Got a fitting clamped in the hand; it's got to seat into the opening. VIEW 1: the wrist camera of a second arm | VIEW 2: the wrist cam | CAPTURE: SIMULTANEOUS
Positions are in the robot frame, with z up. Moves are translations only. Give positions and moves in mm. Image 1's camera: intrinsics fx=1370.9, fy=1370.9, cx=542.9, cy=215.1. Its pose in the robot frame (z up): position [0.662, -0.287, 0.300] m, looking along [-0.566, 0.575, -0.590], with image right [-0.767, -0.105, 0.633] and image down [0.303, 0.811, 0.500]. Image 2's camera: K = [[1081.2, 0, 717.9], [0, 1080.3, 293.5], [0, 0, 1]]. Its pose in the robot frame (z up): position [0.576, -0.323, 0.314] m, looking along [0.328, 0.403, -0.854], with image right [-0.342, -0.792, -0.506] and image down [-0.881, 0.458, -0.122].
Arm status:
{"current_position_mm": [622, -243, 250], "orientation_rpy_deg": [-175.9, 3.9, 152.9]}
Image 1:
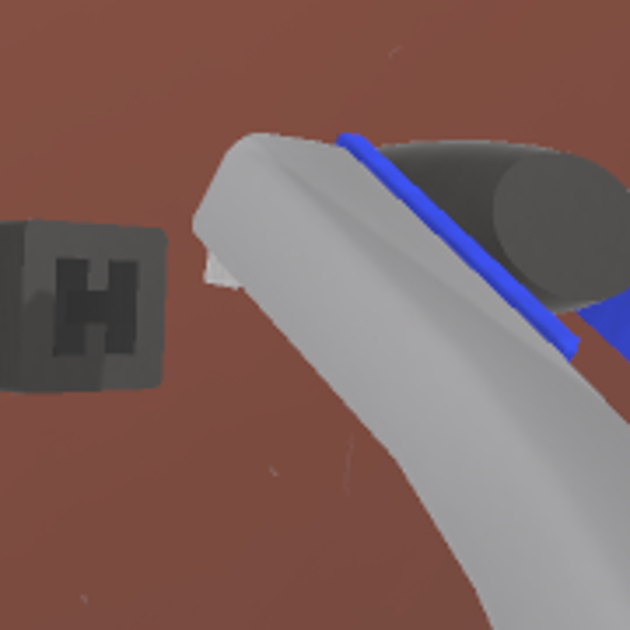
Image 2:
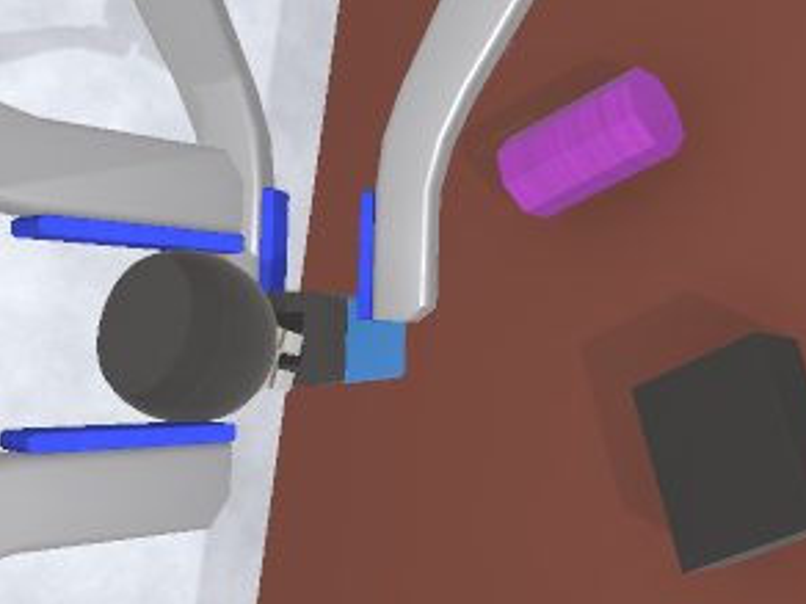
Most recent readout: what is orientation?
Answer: [-175.9, 3.9, 152.9]
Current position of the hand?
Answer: [622, -243, 250]
